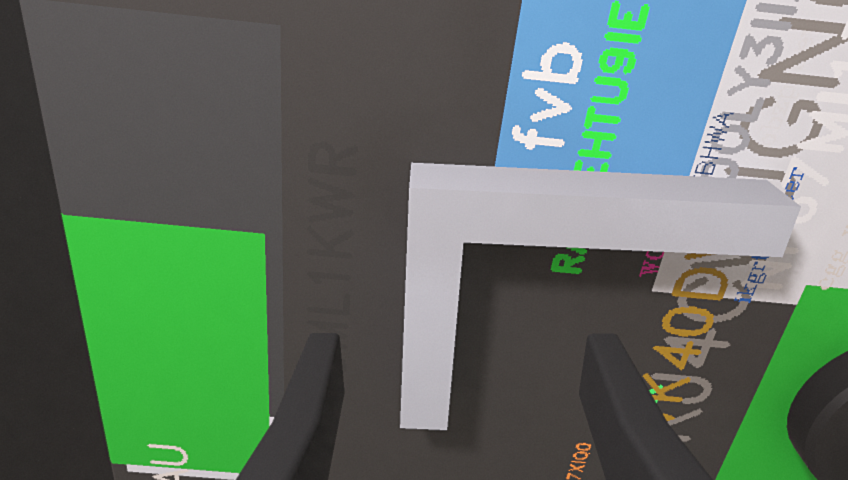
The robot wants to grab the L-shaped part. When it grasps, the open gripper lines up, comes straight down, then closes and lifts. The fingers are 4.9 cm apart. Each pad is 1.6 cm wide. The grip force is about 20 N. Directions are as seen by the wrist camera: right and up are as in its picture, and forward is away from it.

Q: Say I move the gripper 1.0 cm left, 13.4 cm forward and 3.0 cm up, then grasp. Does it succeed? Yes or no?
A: No
